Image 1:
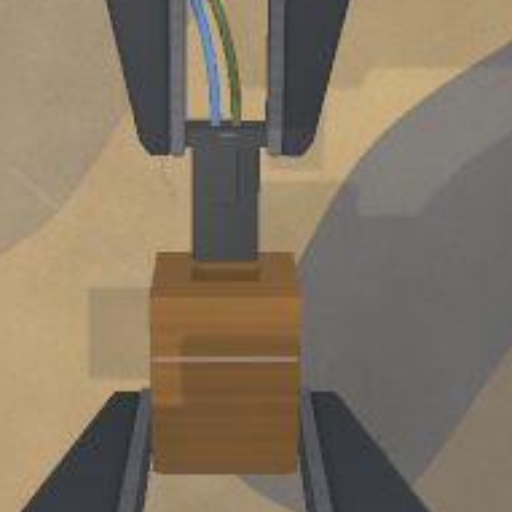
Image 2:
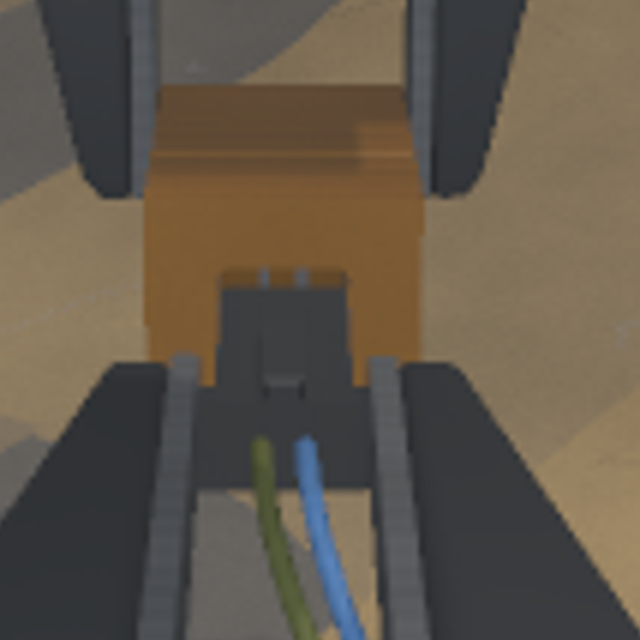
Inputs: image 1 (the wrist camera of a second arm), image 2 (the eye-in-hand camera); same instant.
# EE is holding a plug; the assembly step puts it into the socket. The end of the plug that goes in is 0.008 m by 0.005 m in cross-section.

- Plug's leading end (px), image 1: x=225, y=254
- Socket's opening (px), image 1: x=225, y=273
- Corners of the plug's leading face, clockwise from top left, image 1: x=193, y=247, x=256, y=247, x=258, y=262, x=192, y=261
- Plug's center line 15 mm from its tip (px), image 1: x=226, y=136
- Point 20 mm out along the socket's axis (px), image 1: x=225, y=116
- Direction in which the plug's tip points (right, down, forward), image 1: [-0.01, 0.96, 0.27]
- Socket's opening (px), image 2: x=283, y=308
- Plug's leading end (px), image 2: x=283, y=323
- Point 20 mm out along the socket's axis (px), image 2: x=286, y=458
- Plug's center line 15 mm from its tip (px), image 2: x=283, y=435
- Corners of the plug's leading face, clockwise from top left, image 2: x=220, y=285, x=347, y=285, x=346, y=360, x=220, y=360
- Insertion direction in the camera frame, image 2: [-0.01, -0.19, 0.98]
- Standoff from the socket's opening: 2.5 mm
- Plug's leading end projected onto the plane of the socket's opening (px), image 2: x=283, y=306
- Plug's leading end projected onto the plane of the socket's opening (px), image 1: x=225, y=273
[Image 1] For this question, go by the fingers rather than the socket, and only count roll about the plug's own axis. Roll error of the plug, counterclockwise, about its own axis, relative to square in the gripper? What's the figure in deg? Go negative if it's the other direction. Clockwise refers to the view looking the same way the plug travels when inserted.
0
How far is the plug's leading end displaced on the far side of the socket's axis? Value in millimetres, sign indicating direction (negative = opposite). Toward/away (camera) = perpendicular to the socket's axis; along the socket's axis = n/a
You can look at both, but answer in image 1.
-0.1
